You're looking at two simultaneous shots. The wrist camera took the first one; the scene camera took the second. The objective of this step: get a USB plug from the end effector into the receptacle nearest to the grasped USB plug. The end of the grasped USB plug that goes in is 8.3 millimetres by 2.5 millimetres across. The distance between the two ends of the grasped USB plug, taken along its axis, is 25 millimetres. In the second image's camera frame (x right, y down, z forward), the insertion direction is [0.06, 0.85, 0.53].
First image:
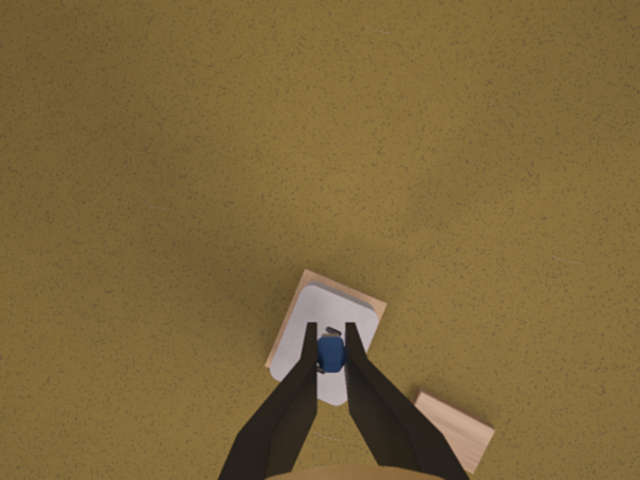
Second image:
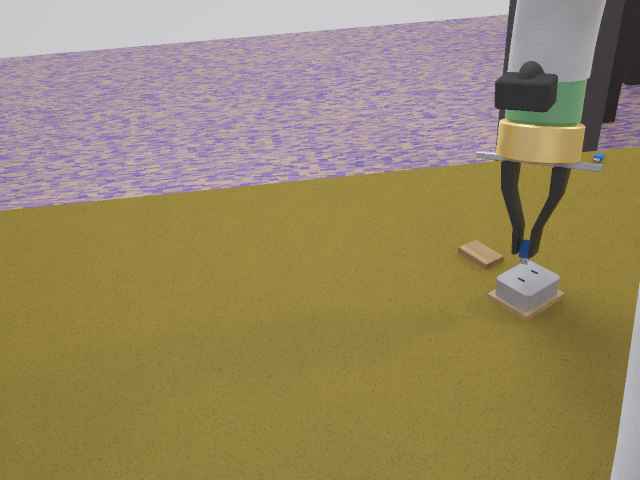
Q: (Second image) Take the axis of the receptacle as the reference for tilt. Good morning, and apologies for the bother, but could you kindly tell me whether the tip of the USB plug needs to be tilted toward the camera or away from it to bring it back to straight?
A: Away

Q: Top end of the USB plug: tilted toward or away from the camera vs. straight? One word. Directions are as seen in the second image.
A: away

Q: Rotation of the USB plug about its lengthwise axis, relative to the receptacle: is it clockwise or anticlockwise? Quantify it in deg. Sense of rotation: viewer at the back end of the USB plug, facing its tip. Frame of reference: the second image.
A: 22° anticlockwise

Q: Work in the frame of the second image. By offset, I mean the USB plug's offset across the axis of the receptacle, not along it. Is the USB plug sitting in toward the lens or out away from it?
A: in

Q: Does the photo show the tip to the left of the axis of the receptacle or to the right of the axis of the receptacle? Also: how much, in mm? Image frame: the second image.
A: 0.4 mm right
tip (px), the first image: [330, 335]
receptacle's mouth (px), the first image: [333, 331]
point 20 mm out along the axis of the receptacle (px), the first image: [332, 342]
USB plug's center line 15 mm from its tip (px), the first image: [331, 354]
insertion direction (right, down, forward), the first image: [0.07, 0.02, 1.00]
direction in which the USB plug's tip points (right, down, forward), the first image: [0.00, -0.25, 0.97]
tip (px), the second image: [523, 263]
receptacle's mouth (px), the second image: [521, 279]
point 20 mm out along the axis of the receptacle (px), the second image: [523, 263]
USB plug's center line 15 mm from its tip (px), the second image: [525, 249]
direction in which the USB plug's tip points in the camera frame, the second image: [-0.03, 0.96, 0.29]
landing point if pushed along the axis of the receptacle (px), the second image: [521, 281]
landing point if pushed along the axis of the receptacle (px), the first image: [331, 324]
